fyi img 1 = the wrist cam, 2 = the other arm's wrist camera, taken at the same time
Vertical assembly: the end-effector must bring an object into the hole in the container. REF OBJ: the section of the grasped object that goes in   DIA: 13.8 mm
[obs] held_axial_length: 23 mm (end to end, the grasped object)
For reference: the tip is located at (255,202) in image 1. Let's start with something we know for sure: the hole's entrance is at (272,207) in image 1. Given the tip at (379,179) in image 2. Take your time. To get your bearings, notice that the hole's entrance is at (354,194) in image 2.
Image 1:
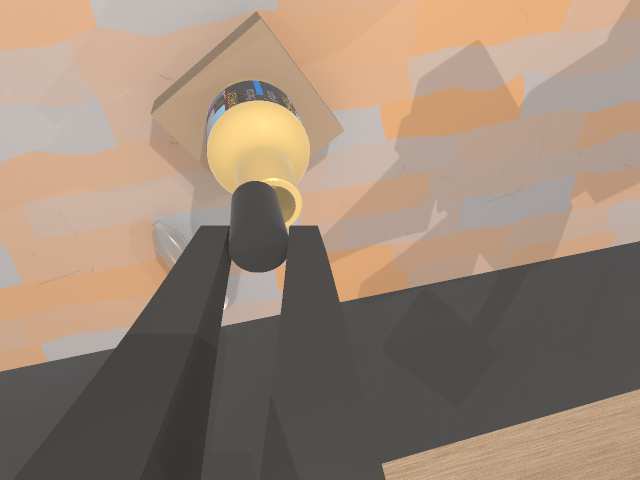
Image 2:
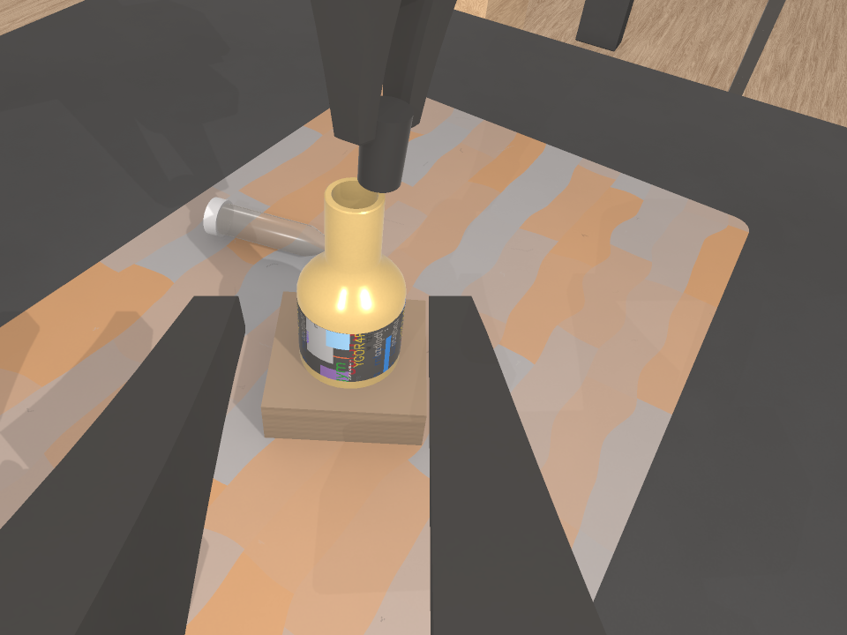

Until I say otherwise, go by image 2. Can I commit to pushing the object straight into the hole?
No. Tilt the object's back end 3° left, pivoting on its tip. Move the object 7.0 mm left and 1.0 mm towards the camera. Then push it straight in.
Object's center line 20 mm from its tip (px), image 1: (259,240)
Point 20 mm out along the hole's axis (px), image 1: (281,245)
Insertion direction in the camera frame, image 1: [-0.20, -0.55, 0.81]
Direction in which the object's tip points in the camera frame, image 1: [-0.16, -0.53, 0.83]
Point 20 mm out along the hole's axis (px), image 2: (356,135)
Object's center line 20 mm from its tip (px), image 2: (386,119)
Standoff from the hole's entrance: 5.1 mm
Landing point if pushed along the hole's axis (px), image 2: (378,193)
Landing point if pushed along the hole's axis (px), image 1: (253,193)
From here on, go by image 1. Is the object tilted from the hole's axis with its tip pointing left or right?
Right
